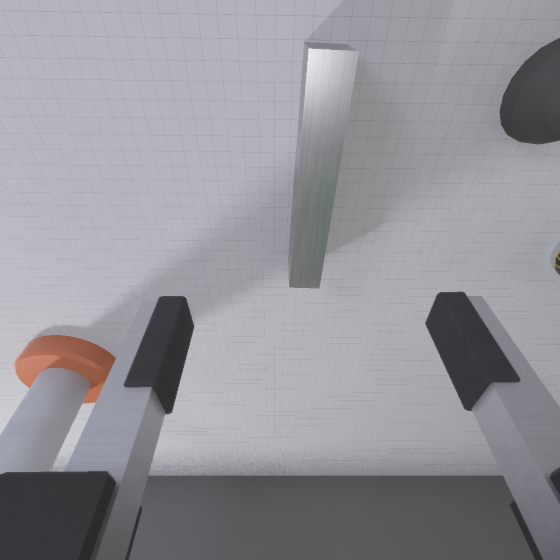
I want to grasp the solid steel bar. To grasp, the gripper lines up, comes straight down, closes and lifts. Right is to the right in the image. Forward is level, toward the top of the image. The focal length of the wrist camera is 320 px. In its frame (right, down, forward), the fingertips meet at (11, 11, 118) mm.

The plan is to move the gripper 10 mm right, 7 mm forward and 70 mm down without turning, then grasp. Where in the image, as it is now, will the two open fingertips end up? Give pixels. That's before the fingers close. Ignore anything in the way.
(234, 204) and (404, 201)

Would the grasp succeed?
No

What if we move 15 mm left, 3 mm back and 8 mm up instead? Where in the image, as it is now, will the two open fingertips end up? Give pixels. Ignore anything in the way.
(145, 333) and (391, 330)

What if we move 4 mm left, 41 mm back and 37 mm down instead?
(210, 315) and (374, 312)

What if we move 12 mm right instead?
(222, 312) and (461, 308)

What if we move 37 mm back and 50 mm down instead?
(221, 292) and (378, 290)

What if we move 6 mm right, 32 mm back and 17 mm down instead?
(223, 333) and (410, 331)

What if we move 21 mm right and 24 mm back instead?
(251, 352) and (463, 349)

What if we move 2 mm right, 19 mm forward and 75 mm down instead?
(217, 179) and (391, 176)

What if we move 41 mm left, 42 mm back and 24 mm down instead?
(134, 334) and (306, 331)
